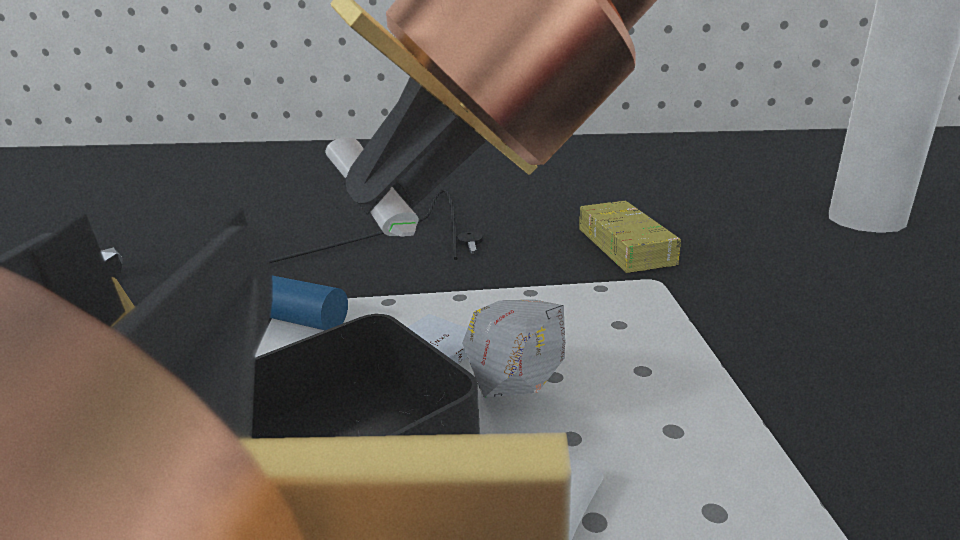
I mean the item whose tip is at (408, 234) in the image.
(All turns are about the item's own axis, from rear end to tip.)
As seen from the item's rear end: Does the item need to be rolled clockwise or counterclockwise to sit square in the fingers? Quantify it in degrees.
Counterclockwise, 23.8°
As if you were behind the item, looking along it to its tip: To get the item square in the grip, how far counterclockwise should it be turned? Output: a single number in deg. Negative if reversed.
+23.8
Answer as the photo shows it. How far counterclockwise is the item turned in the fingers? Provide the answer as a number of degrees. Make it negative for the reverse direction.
+23.8
